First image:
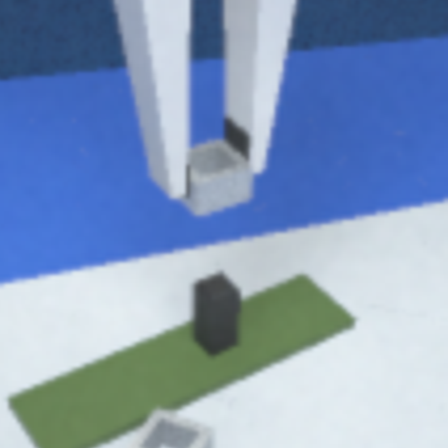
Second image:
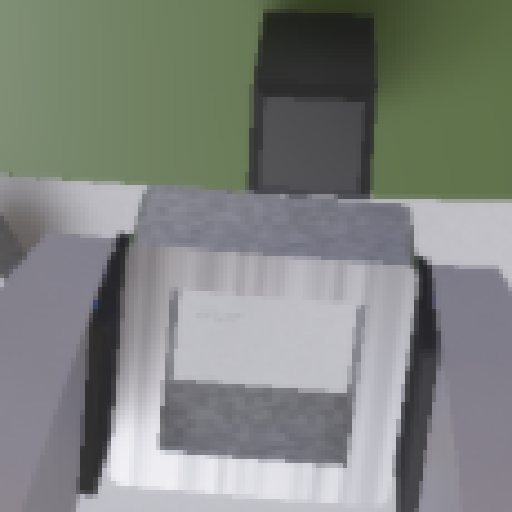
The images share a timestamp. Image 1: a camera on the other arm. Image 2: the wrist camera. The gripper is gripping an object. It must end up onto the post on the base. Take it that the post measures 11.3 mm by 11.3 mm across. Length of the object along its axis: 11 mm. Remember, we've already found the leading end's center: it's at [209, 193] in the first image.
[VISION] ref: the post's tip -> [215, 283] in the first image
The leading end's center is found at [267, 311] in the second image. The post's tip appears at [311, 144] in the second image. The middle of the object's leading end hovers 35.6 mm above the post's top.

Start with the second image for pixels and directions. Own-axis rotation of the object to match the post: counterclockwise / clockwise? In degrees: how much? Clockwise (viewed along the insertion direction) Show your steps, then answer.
Across its leading end, its midline runs from [135, 298] to [399, 320]
Matched to the post, that would run from [135, 302] to [399, 316]
So it's rolled about 2° clockwise
Answer: Counterclockwise, 2°
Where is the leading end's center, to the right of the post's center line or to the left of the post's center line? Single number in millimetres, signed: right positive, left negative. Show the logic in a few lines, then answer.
Leading end at [267, 311], post at [311, 144]
Gap along the axis ≈ 35.6 mm
Pushed straight on, it lands at [283, 146]
Its miss has a component of 28.1 px left
Scale that way ≈ 11.02 px/mm
Offset = 28.1 / 11.02 = 2.5 mm
Answer: -2.5
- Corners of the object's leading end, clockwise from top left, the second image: [144, 181], [413, 203], [385, 431], [127, 409]
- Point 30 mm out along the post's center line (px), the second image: [304, 278]
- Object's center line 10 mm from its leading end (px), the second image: [261, 371]
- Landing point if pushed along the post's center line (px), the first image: [209, 286]
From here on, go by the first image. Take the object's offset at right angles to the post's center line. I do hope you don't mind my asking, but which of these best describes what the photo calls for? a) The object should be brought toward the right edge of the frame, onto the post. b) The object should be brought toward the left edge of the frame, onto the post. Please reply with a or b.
a
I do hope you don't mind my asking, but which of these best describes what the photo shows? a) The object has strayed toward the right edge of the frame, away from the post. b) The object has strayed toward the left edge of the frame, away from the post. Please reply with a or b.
b
